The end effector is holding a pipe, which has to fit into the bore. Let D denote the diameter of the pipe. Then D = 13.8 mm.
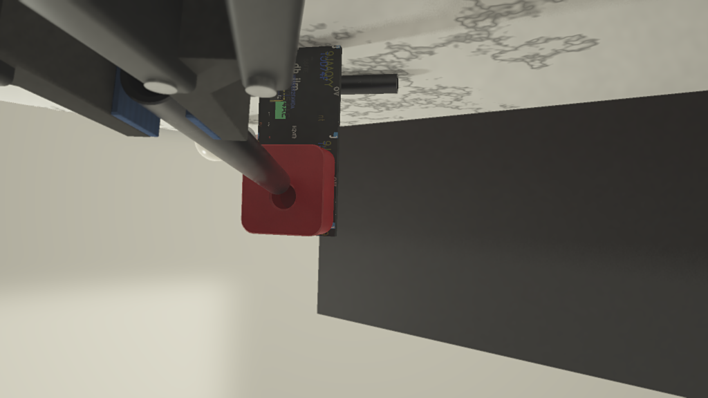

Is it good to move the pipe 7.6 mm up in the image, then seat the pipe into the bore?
Not yet. That move goes the wrong way. Swing the pipe's back end 7° down in the image and 11° away from the camera, pivoting on its tip. Move the pipe 7.6 mm down in the image. Then slide it straight in.
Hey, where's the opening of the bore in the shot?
(282, 196)
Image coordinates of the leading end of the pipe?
(277, 181)
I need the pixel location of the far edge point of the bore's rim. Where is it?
(270, 194)
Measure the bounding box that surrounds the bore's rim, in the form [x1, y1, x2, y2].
[270, 183, 295, 209]
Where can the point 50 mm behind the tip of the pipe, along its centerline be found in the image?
(254, 161)
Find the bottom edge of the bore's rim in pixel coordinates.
(281, 209)
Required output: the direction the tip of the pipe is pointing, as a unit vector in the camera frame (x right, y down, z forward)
[0.01, 0.12, 0.99]
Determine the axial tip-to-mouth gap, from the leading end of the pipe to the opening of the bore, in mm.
9.4 mm
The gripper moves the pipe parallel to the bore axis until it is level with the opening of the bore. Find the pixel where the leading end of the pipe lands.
(284, 182)
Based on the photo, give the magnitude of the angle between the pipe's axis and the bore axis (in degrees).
13°
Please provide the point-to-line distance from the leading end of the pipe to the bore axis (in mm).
7.6 mm
